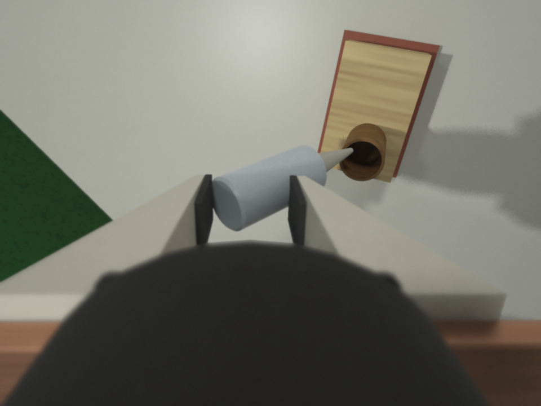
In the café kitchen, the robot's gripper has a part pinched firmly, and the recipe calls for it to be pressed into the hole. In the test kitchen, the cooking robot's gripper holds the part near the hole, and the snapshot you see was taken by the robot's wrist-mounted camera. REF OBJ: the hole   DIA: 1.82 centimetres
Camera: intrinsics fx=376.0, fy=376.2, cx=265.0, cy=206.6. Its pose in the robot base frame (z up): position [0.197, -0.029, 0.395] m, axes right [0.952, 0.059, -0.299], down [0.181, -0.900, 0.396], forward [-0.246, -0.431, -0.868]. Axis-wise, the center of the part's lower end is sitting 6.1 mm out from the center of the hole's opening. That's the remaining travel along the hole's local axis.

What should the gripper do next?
Tilt the part's rear end 29 degrees right and 13 degrees towards the camera, pivoting on its tip. Shift the part 5.8 mm right and 5.0 mm away from the camera. Then guide it straight in.
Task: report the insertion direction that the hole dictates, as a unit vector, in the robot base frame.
[0.00, 0.00, -1.00]
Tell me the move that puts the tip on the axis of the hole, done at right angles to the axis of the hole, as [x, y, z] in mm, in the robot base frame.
[5.1, -5.8, 0.0]
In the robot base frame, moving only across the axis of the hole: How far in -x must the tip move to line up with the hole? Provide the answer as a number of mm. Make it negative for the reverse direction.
-5.1
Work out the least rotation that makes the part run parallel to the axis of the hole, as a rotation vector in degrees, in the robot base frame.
[-7, 31, 0]
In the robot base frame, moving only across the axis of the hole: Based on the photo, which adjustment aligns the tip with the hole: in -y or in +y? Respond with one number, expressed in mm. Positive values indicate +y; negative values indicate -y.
-5.8
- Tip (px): (351, 150)
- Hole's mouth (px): (361, 160)
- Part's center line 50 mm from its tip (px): (268, 186)
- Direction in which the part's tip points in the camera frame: [0.75, -0.36, 0.56]
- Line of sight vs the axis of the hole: 17 degrees
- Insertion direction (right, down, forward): [0.30, -0.40, 0.87]
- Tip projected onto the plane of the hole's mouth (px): (352, 146)
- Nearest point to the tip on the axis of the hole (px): (360, 164)
